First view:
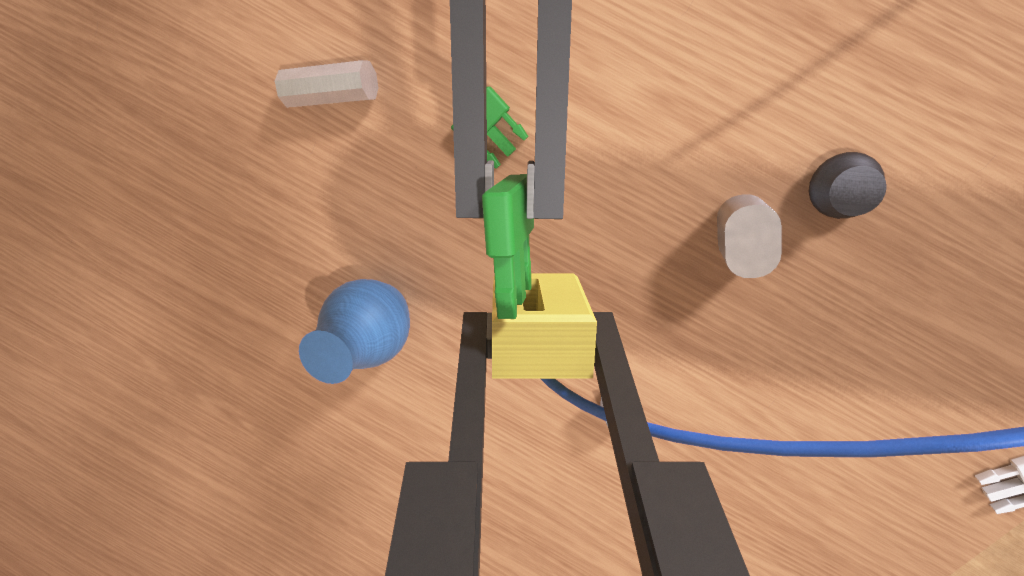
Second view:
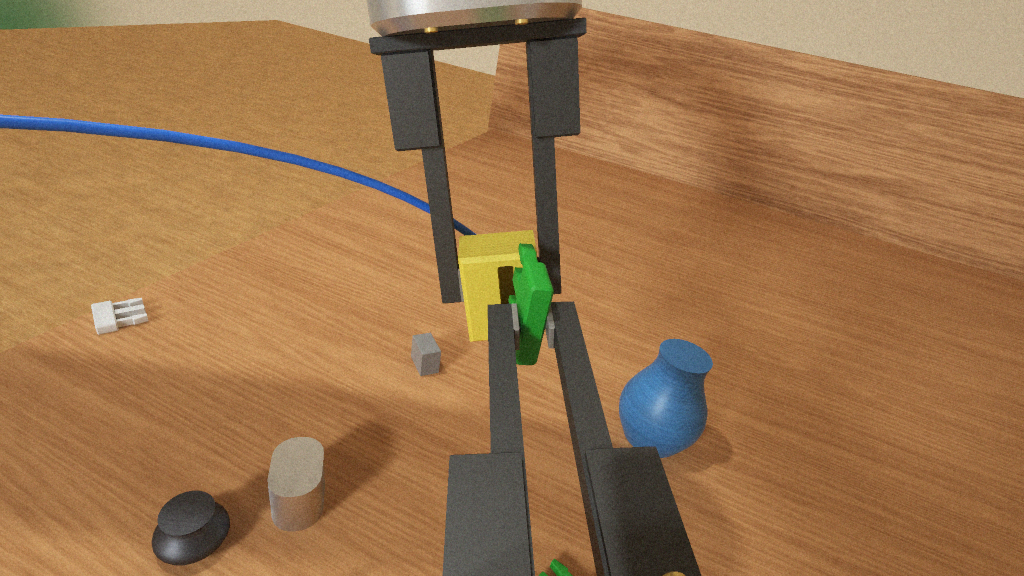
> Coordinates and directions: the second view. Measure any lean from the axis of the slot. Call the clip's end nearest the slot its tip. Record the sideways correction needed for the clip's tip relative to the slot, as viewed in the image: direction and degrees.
Right, 4°

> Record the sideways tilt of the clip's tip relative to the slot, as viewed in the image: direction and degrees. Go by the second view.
Left, 4°

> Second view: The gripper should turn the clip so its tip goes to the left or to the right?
So the tip goes to the right.

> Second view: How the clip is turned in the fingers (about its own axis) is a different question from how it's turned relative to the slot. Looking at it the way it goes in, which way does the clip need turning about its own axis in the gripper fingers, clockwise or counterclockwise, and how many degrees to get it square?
10° counterclockwise

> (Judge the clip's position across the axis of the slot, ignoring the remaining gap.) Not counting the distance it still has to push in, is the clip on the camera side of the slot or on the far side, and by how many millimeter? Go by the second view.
On the camera side, 14 mm.

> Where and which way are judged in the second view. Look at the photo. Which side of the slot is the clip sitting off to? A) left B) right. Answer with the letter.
B

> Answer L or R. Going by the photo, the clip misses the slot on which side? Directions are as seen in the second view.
R

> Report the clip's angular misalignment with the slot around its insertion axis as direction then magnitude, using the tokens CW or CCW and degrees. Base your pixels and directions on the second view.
CW 13
